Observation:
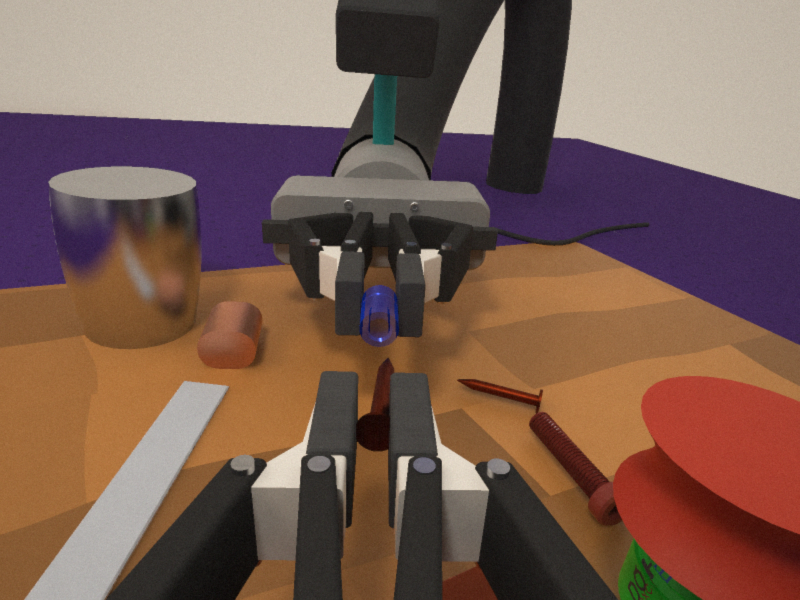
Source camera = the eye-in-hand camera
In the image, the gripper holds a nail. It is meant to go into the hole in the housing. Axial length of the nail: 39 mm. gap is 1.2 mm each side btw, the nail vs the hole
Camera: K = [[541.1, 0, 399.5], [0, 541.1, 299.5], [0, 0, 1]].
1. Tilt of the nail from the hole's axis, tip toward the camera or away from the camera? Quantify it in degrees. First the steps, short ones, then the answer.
Tip at (388,358)
30 mm back along its center line: (379,411)
If it were straight, that would be at (388,416)
The difference has a component of 4.6 px toward the camera
At about 3.04 px/mm, that's 4.6 / 3.04 = 1.5 mm
Its rear end leans asin(1.5 / 30) = 3° that way, so its tip points away from the camera
So: Away, 3°

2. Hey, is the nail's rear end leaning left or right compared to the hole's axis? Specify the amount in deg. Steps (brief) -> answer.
Tip at (388,358)
30 mm back along its center line: (379,411)
If it were straight, that would be at (388,416)
The difference has a component of 9.1 px left
At about 3.73 px/mm, that's 9.1 / 3.73 = 2.4 mm
Its rear end leans asin(2.4 / 30) = 5° that way, so its tip points right
So: Left, 5°

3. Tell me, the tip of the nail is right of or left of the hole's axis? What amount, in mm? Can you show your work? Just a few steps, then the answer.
Tip at (388,358), hole at (379,329)
Gap along the axis ≈ 16.7 mm
Pushed straight in, it lands at (387,333)
Its miss has a component of 8.5 px right
Scale that way ≈ 2.89 px/mm
Offset = 8.5 / 2.89 = 2.9 mm
So: Right, 2.9 mm

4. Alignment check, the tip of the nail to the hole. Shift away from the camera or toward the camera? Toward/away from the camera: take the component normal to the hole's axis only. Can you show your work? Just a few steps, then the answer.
Tip at (388,358), hole at (379,329)
Gap along the axis ≈ 16.7 mm
Pushed straight in, it lands at (387,333)
Its miss has a component of 3.9 px away from the camera
Scale that way ≈ 2.54 px/mm
Offset = 3.9 / 2.54 = 1.5 mm
So: Toward

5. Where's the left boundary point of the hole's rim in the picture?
(368,329)

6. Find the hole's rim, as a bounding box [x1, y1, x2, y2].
[368, 320, 390, 339]

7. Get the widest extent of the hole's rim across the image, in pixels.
22 px

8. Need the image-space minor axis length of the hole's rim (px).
19 px

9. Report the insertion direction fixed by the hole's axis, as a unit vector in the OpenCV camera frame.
[-0.03, -0.42, 0.91]

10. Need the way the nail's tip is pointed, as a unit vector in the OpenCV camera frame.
[0.05, -0.38, 0.93]
